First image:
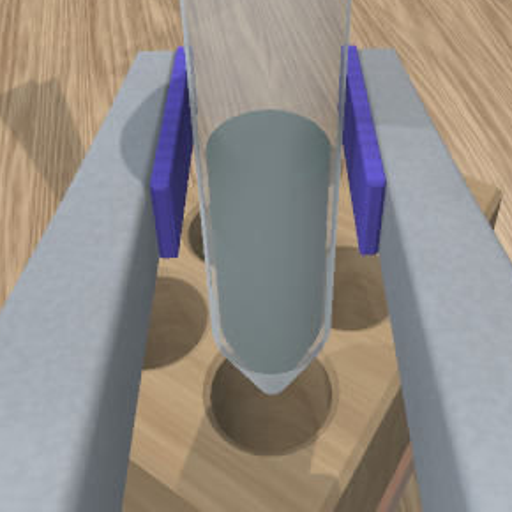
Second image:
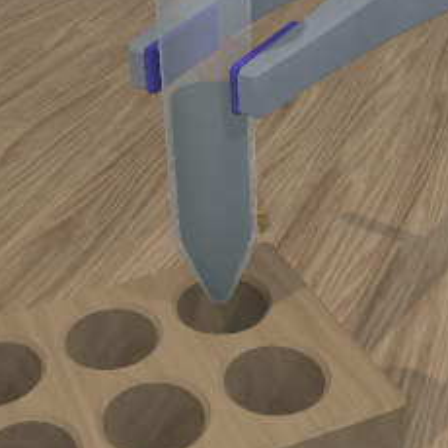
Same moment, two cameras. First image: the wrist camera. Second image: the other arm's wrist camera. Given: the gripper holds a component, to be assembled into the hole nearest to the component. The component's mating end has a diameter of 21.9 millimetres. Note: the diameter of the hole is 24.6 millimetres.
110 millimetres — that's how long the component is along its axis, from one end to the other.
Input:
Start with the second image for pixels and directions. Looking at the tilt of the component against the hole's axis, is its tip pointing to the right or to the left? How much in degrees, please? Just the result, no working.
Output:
0.2° left
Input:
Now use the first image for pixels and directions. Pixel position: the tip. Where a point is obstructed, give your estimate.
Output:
(272, 381)
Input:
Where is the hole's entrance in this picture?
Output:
(271, 387)
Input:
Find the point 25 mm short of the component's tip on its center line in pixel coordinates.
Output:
(270, 301)
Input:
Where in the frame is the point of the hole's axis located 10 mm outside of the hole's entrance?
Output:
(270, 357)
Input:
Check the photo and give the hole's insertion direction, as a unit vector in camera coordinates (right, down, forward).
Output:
[0.00, 0.82, 0.57]
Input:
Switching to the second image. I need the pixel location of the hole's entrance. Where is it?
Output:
(220, 301)
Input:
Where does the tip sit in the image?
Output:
(219, 297)
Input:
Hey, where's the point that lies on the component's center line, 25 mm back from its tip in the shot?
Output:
(214, 220)
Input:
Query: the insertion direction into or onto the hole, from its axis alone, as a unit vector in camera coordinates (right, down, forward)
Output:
[0.09, 0.89, 0.45]
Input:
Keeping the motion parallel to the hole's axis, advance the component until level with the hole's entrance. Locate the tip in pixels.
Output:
(219, 301)
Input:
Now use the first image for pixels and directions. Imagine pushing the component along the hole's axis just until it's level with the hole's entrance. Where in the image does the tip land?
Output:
(272, 385)
